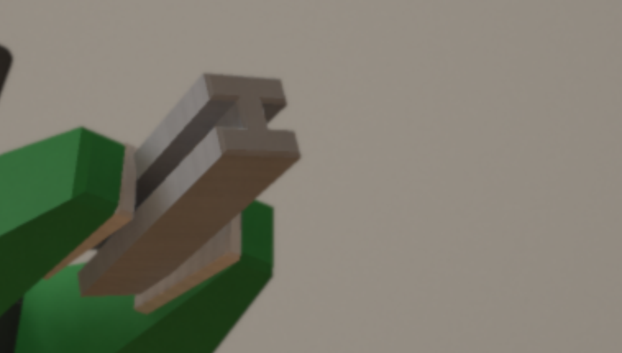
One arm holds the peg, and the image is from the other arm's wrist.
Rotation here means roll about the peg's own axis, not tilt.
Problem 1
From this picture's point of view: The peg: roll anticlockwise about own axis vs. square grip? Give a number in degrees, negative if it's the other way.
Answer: 16

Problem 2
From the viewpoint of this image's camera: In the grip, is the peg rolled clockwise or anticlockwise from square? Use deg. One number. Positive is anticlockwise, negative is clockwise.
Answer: 16
